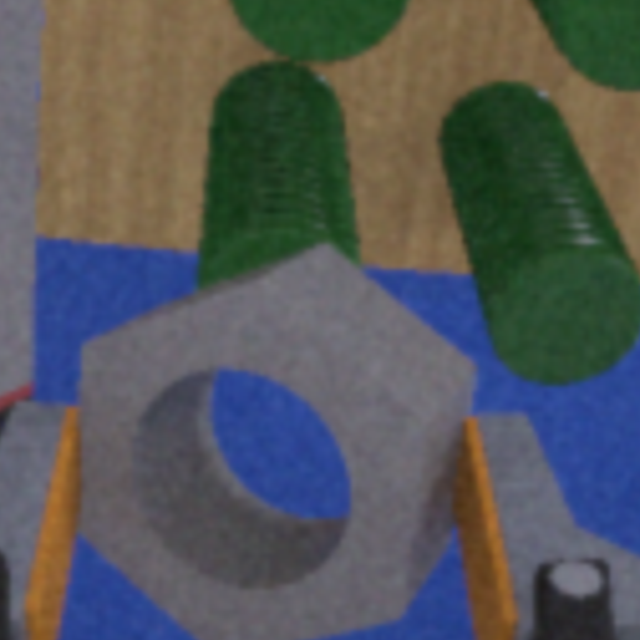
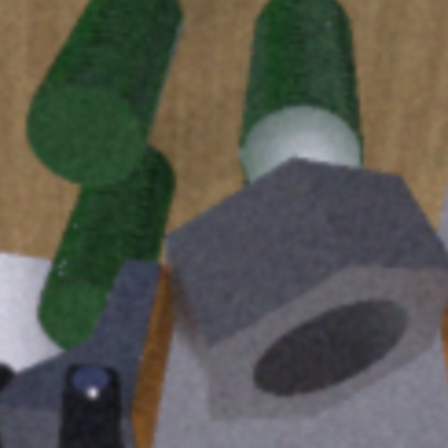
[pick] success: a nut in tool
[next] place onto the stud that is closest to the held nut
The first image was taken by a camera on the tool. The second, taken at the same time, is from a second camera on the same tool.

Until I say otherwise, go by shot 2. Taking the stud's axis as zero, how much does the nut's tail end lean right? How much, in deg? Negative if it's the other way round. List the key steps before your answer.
Leading end at [281, 247]
20 mm back along its center line: [331, 348]
If it were straight, that would be at [278, 330]
The difference has a component of 54.0 px right
At about 6.93 px/mm, that's 54.0 / 6.93 = 7.8 mm
Its tail end leans asin(7.8 / 20) = 23° that way, so its leading end points left
Answer: 23

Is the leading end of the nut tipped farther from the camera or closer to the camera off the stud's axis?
closer

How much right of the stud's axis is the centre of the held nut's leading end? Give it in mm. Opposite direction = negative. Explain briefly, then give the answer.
Leading end at [281, 247], stud at [301, 158]
Gap along the axis ≈ 26.8 mm
Pushed straight on, it lands at [285, 160]
Its miss has a component of 16.0 px left
Scale that way ≈ 5.44 px/mm
Offset = 16.0 / 5.44 = 2.9 mm
Answer: -2.9

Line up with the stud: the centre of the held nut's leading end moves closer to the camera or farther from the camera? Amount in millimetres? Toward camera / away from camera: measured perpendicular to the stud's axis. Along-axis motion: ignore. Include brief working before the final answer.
Shot 2: leading end at [281, 247], stud at [301, 158]
Shot 1: leading end at [306, 422], stud at [280, 303]
Let g be the gap along the axis, d the offset away from shot 2's camera, and s the offset to the right in shot 2
s ≈ -2.9 mm
In shot 2 it looks 14.4 mm out along the axis: 0.52 g + 0.86 d + 0.01 s = 14.4
In shot 1 it looks 14.2 mm out along the axis: 0.55 g - 0.84 d - 0.04 s = 14.2
Solving: g = 26.6 mm, d = 0.7 mm
Answer: closer, 0.7 mm
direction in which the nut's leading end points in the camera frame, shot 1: [0.40, -0.04, 0.91]
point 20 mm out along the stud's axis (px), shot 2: [300, 220]
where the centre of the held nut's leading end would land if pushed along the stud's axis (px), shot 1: [302, 299]
